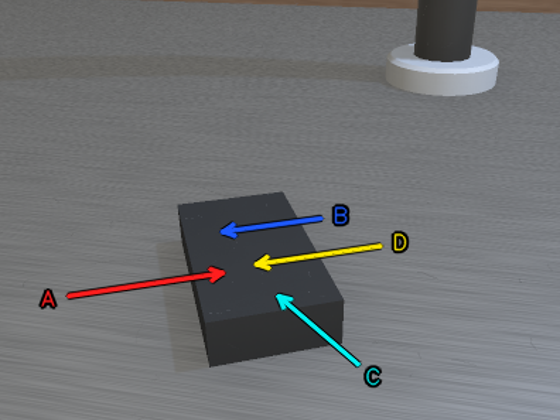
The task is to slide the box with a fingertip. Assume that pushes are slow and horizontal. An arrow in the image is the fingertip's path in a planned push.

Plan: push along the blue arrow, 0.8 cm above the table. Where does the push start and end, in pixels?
From (320, 218) to (223, 231)

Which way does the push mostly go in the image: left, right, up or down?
left

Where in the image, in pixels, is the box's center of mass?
(251, 267)

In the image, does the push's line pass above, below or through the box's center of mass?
Above it

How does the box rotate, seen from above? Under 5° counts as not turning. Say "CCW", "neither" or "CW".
CCW
